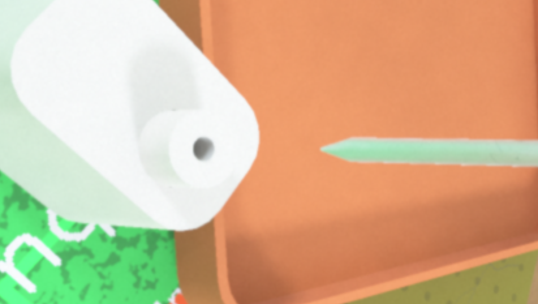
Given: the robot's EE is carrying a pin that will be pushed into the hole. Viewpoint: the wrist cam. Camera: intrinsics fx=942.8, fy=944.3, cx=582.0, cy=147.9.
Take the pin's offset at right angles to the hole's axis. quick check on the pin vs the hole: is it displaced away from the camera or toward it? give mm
away from the camera, 4.0 mm

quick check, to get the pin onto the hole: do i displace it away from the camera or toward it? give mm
toward the camera, 4.0 mm

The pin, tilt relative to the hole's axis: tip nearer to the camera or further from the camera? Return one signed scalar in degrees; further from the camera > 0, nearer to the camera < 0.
-12

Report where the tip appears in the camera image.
[321, 149]

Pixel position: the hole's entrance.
[204, 148]

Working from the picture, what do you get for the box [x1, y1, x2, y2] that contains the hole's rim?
[193, 136, 215, 161]

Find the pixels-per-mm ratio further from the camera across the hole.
4.7

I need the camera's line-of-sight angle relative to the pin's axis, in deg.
53

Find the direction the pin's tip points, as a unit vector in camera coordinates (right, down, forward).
[-0.93, -0.02, 0.36]

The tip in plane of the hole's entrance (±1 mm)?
No

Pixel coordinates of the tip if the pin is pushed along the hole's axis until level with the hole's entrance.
[223, 149]
